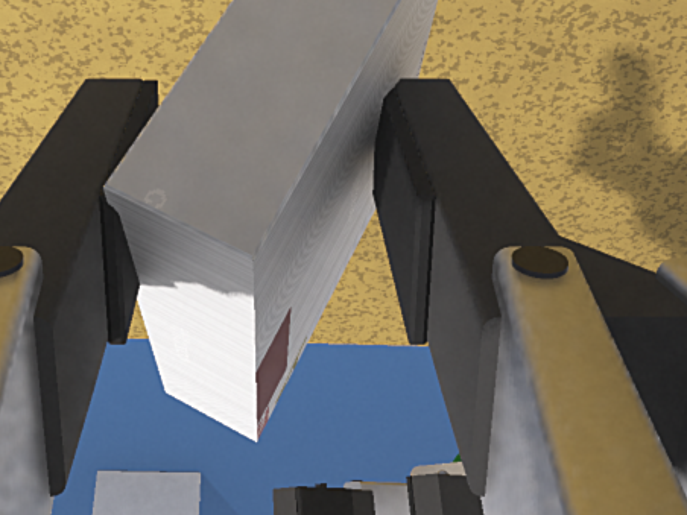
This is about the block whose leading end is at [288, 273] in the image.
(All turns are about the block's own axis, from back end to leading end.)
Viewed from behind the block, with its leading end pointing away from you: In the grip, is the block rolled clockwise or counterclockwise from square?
clockwise
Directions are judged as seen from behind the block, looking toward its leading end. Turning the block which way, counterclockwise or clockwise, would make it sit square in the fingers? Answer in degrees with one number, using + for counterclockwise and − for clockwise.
28
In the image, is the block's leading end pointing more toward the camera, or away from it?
away
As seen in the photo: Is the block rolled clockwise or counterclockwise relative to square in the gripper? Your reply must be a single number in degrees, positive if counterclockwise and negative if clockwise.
-28
